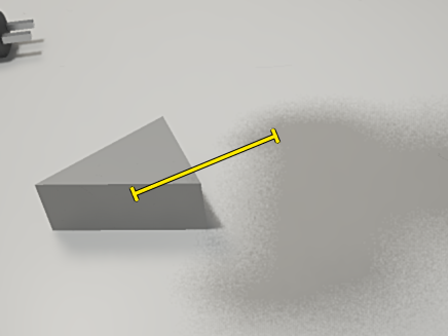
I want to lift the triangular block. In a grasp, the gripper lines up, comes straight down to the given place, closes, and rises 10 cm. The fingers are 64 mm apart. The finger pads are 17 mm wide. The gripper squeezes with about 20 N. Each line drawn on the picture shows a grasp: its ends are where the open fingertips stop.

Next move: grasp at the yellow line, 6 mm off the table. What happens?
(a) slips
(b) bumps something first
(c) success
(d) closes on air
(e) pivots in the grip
b
